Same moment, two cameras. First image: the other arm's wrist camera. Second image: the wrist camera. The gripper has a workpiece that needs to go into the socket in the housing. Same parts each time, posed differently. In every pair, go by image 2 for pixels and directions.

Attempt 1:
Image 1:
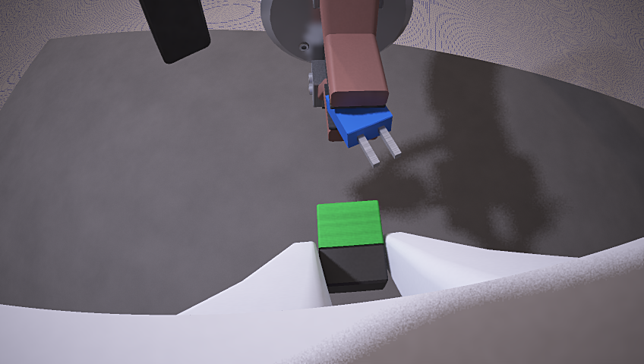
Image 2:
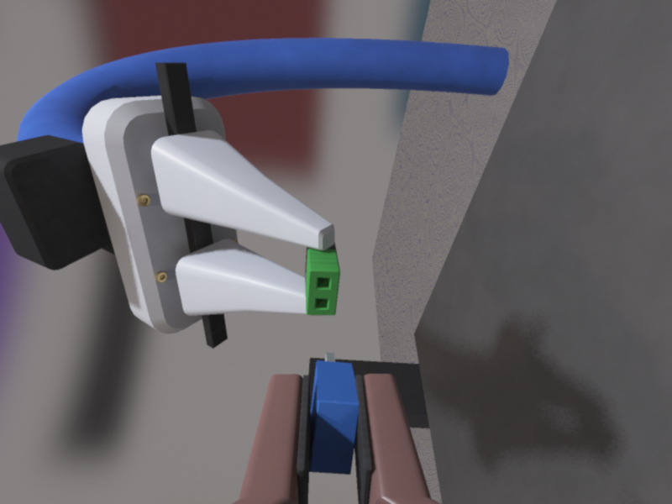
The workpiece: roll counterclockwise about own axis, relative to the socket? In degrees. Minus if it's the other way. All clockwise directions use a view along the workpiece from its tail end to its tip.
-3

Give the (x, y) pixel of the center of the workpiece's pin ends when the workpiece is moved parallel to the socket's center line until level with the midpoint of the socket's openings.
(324,329)

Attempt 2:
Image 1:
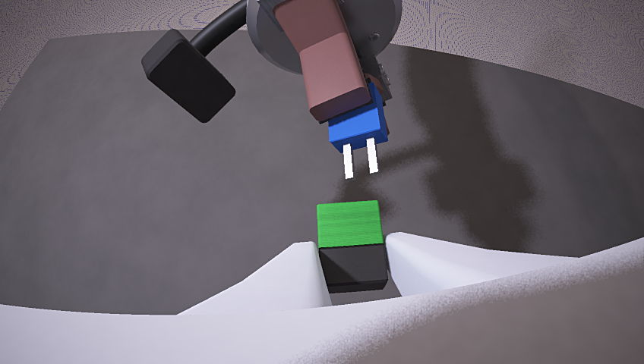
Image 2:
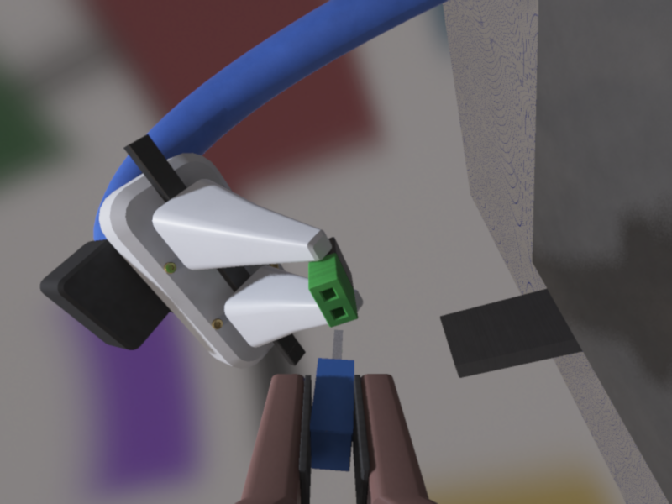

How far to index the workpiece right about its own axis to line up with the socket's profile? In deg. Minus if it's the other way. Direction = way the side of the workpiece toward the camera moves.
-23

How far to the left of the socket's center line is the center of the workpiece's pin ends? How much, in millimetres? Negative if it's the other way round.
-0.4

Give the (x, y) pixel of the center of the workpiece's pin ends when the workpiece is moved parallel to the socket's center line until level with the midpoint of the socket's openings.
(336,318)

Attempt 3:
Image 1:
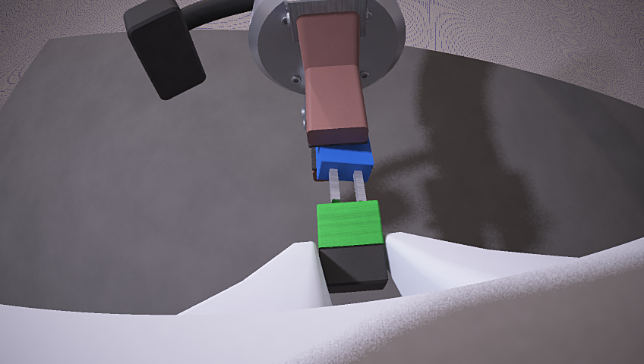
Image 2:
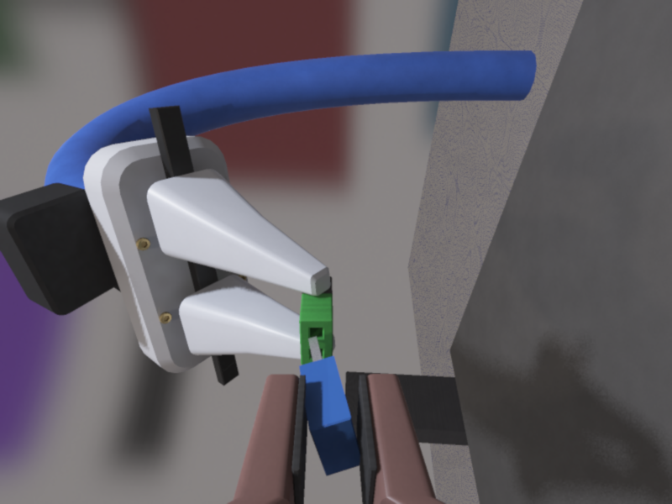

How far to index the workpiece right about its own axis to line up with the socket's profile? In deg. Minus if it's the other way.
12

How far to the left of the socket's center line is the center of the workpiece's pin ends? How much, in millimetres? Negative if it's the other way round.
0.0

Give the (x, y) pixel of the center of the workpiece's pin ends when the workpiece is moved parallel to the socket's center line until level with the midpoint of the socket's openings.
(316,345)

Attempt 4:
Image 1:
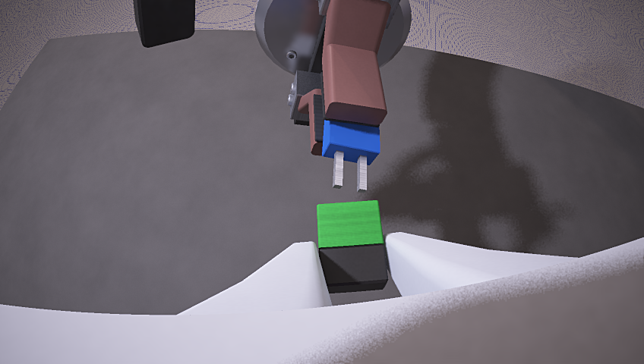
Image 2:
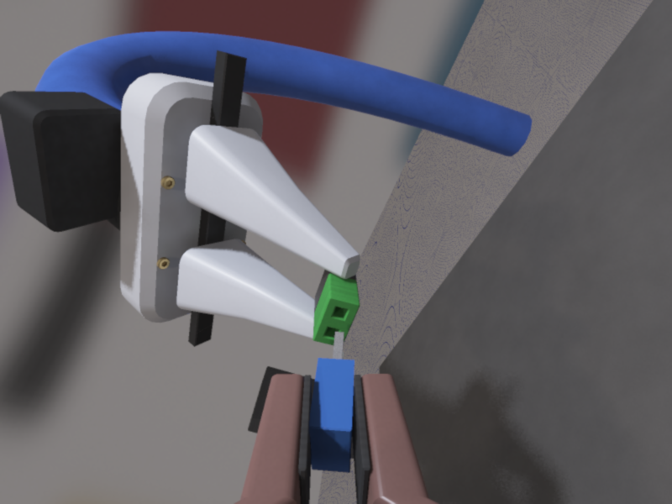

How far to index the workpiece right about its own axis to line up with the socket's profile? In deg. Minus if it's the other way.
18

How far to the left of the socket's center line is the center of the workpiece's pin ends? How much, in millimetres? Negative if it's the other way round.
-0.8

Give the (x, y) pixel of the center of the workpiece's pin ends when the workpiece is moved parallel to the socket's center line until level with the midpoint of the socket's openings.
(338,328)
